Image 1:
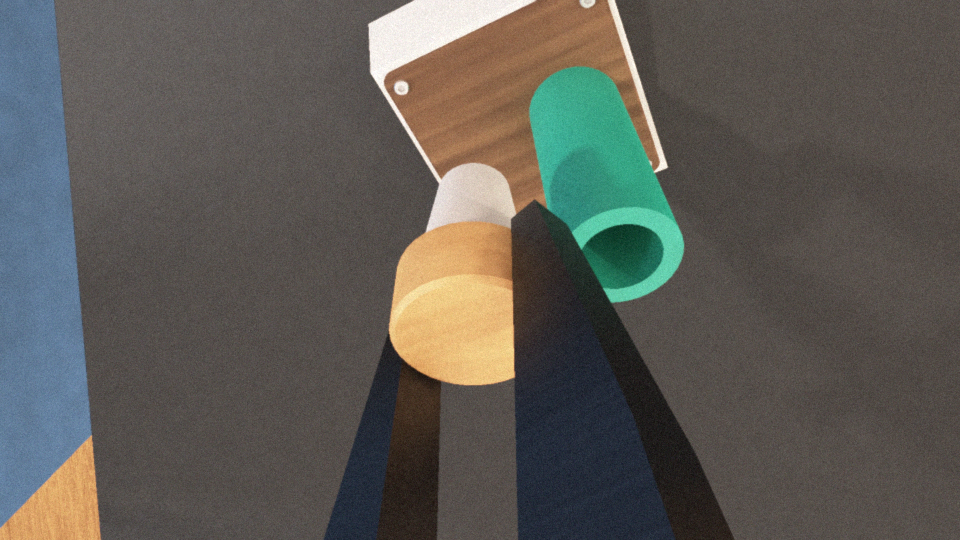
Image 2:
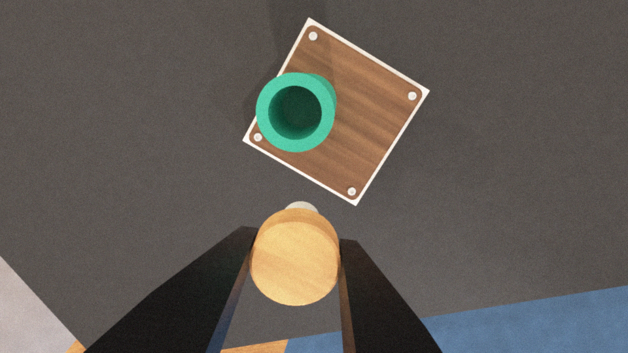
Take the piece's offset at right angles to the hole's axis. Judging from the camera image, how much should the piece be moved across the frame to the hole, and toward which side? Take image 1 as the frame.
30.7 mm toward the right
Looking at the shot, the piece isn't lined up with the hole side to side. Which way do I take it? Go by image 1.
Right
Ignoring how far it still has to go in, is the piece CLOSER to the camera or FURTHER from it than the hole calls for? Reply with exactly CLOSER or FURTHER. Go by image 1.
CLOSER
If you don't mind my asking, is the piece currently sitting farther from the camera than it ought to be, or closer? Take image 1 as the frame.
closer
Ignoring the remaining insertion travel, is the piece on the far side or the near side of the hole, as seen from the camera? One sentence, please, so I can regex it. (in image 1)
It is on the near side.
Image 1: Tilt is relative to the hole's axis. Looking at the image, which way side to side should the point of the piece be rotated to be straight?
Left
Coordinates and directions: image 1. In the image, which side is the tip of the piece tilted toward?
Right
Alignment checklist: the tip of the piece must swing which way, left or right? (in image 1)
left
